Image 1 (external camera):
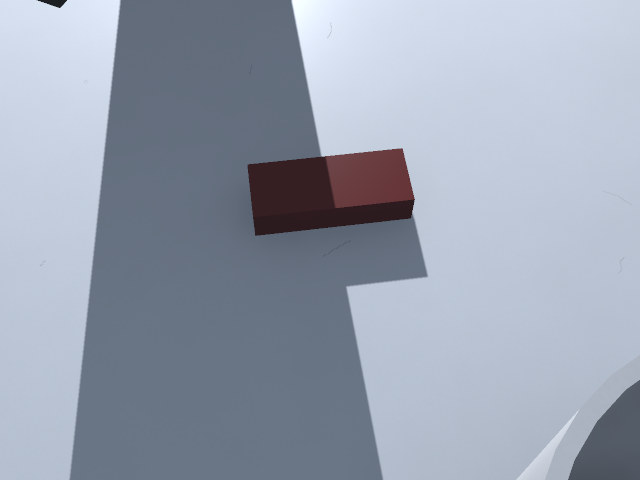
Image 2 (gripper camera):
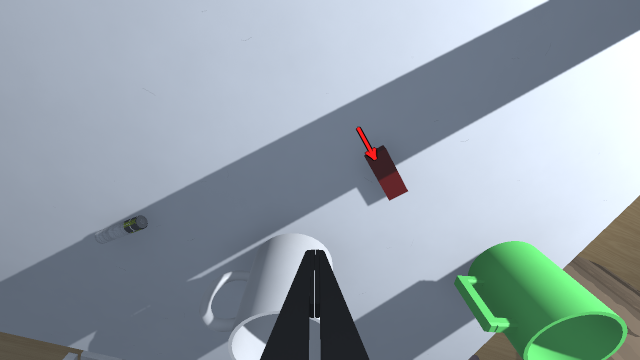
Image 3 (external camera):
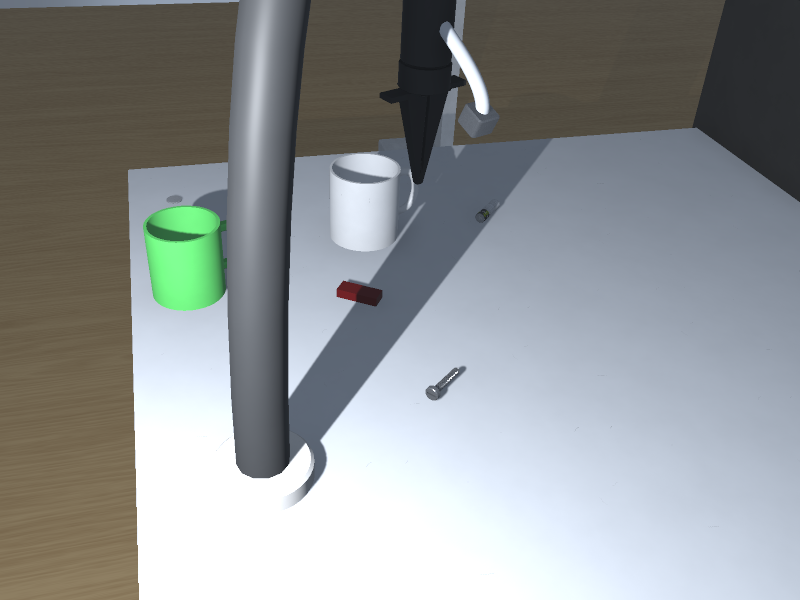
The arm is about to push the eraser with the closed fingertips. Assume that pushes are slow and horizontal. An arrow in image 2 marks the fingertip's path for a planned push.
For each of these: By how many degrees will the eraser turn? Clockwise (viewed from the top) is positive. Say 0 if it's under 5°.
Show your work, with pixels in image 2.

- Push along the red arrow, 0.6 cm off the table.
Center of mass: (386, 173)
Path: (358, 128) to (374, 158)
Looking along the push, its line passes 0.3 cm right of the center of mass.
That leaves almost no lever to turn it.
Answer: 0
